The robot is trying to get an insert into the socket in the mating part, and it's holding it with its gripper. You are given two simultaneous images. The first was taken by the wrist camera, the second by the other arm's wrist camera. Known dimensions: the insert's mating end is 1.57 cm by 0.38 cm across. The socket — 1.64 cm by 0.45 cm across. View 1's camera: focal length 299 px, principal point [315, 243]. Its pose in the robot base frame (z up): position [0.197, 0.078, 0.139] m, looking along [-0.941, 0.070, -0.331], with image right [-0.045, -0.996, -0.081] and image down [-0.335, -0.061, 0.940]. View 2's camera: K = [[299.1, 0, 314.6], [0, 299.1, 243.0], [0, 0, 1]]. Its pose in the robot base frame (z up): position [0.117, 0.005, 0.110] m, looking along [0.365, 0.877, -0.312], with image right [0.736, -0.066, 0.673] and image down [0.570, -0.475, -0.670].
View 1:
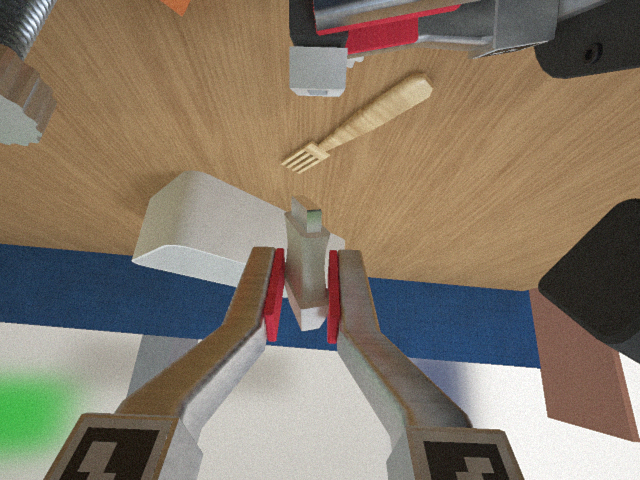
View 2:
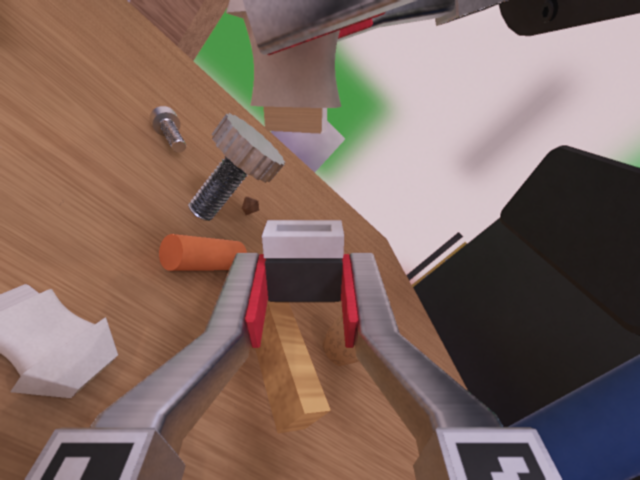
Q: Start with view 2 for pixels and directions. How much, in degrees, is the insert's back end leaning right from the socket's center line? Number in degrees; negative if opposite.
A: 0
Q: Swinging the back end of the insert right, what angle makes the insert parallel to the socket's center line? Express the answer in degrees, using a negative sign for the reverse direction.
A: 0
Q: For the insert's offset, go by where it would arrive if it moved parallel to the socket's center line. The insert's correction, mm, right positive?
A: 1.6 mm
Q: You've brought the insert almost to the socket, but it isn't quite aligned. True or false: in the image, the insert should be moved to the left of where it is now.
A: False
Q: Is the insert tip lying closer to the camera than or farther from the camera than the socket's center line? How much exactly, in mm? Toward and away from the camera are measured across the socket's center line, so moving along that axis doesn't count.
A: 2.6 mm farther
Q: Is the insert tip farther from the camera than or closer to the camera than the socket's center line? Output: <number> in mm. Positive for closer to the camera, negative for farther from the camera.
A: -2.6
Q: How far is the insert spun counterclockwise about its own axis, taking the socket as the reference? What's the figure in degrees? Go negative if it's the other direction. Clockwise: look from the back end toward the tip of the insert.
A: -20
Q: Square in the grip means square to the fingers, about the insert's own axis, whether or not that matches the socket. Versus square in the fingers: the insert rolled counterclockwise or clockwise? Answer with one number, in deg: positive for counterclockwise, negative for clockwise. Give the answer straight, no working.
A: -20
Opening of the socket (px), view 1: [318, 93]
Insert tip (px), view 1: [305, 201]
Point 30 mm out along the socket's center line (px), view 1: [314, 216]
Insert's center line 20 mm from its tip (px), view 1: [304, 267]
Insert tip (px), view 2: [295, 131]
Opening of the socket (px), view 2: [303, 227]
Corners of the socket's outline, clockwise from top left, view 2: [276, 224], [331, 224], [332, 231], [275, 231]
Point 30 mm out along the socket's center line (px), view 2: [301, 117]
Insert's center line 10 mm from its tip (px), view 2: [294, 87]
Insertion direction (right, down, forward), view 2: [0.00, 0.88, 0.48]
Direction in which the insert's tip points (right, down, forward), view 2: [0.00, 0.88, 0.48]
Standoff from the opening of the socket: 26.5 mm
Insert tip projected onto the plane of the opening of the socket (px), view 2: [298, 224]
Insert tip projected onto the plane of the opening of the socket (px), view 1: [307, 93]
